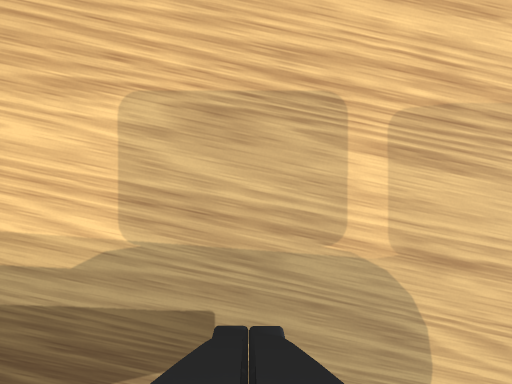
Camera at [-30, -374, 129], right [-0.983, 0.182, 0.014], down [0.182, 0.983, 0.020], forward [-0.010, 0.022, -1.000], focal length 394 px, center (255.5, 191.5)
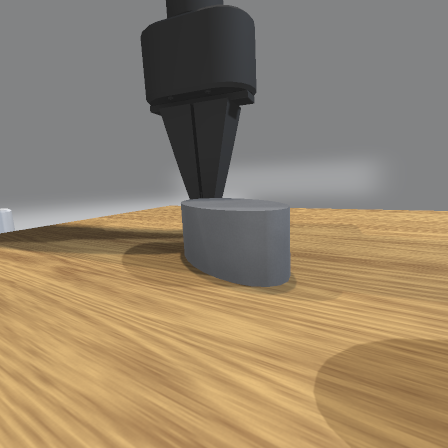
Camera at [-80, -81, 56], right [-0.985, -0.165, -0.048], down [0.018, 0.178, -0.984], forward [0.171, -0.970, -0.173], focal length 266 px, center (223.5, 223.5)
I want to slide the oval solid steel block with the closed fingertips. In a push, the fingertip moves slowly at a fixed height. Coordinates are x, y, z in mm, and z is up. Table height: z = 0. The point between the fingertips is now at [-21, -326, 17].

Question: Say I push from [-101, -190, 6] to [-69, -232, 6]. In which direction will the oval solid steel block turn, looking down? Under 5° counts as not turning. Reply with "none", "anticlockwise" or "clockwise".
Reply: none
